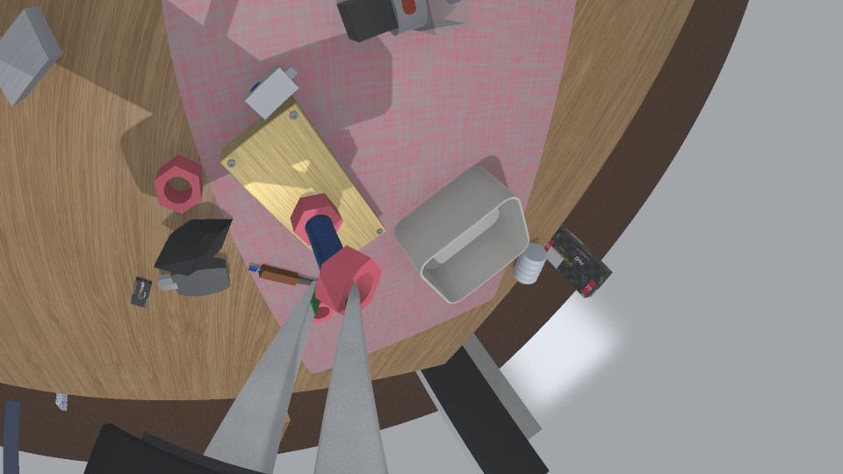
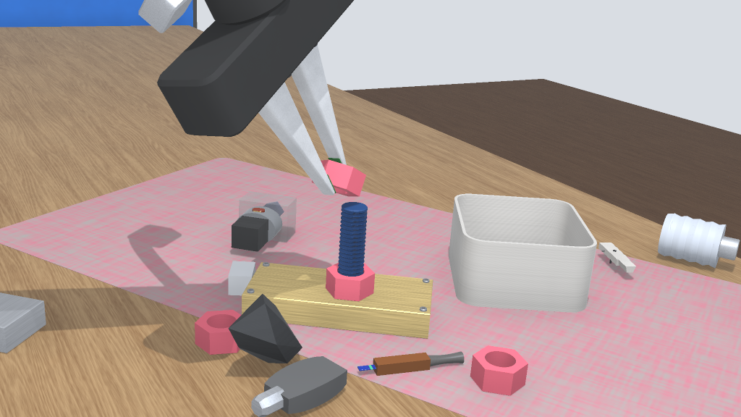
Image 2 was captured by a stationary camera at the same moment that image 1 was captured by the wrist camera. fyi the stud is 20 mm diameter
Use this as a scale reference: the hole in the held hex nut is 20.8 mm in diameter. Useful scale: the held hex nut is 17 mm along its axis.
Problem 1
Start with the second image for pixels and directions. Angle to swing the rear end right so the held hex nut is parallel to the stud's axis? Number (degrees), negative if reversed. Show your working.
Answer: Leading end at (335, 189)
10 mm back along its center line: (339, 176)
If it were straight, that would be at (335, 176)
The difference has a component of 3.4 px right
At about 1.36 px/mm, that's 3.4 / 1.36 = 2.5 mm
Its rear end leans asin(2.5 / 10) = 14° that way, so its leading end points left
Answer: -14

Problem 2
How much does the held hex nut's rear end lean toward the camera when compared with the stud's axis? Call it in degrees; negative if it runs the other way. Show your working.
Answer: If it were straight, the held hex nut would be seen about 71° from end-on
It's seen about 98° from end-on
Its rear end leans 98 - 71 = 27° away from the camera, so its leading end points toward the camera
Answer: -27

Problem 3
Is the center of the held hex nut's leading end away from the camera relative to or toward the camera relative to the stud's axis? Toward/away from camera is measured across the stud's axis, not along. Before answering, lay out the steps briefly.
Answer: The second image: leading end at (335, 189), stud at (354, 206)
The first image: leading end at (337, 276), stud at (340, 279)
Let g be the gap along the axis, d the offset away from the second image's camera, and s the offset to the right in the second image
s ≈ -14.8 mm
In the second image it looks 11.3 mm out along the axis: 0.94 g + 0.34 d = 11.3
In the first image it looks -1.0 mm across the axis (right is positive): 0.91 d + 0.42 s = -1.0
Solving: g = 9.9 mm, d = 5.7 mm
Answer: Away

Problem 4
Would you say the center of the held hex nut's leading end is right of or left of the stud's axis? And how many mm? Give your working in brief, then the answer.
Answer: Leading end at (335, 189), stud at (354, 206)
Gap along the axis ≈ 10.0 mm
Pushed straight on, it lands at (334, 202)
Its miss has a component of 20.1 px left
Scale that way ≈ 1.36 px/mm
Offset = 20.1 / 1.36 = 14.8 mm
Answer: Left, 14.8 mm
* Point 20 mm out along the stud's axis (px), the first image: (351, 304)
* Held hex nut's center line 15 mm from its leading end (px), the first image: (358, 288)
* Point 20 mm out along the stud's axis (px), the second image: (356, 180)
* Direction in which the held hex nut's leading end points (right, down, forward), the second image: [-0.30, 0.95, -0.13]
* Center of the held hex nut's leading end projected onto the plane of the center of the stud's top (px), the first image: (331, 263)
